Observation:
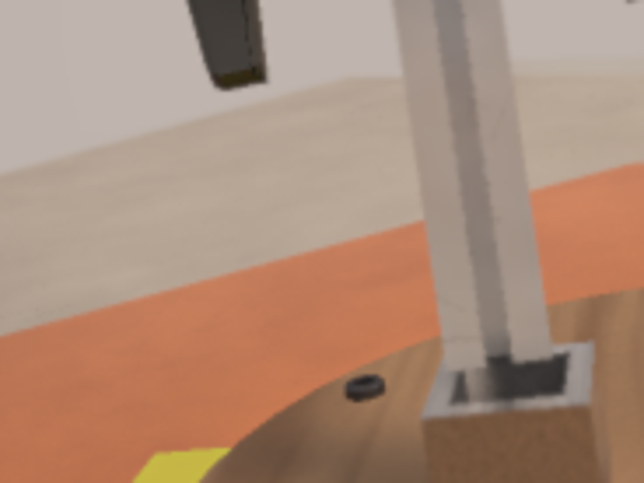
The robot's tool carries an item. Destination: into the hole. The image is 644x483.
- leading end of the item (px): (497, 349)
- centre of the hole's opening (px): (511, 377)
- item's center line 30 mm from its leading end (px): (452, 44)
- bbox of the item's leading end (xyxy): [446, 328, 553, 372]
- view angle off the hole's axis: 69.0°
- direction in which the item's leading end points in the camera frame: [0.15, 0.99, 0.03]
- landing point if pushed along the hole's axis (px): (498, 354)
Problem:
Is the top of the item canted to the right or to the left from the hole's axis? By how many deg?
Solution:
right, 0.8°
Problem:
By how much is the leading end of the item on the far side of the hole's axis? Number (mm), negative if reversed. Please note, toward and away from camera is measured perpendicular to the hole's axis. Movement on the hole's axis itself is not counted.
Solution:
6.6
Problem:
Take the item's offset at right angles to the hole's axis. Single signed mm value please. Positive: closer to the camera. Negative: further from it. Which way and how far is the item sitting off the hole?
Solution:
-6.6
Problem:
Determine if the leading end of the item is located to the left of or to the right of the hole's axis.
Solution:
left
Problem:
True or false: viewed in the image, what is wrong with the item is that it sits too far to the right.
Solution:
False
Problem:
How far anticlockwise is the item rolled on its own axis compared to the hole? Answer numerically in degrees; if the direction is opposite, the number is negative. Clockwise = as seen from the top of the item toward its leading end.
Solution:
8.8
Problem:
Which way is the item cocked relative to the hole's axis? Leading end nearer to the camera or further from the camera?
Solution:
nearer
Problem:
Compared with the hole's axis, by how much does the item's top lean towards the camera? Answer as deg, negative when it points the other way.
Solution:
-3.6
